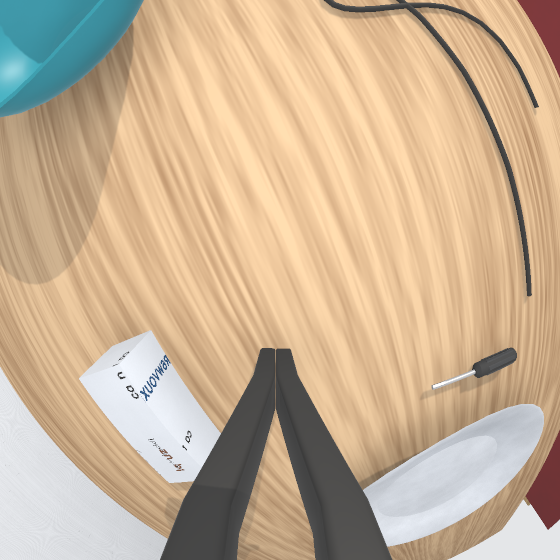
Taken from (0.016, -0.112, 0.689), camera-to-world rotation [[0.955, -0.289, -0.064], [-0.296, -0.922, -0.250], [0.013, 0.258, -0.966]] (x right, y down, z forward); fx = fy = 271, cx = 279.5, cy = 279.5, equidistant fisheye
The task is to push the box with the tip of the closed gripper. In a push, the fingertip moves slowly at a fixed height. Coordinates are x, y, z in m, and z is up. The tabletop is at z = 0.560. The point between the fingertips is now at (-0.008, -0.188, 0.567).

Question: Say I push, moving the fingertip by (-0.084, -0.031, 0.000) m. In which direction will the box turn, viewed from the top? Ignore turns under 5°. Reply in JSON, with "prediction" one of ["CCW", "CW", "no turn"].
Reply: {"prediction": "CW"}
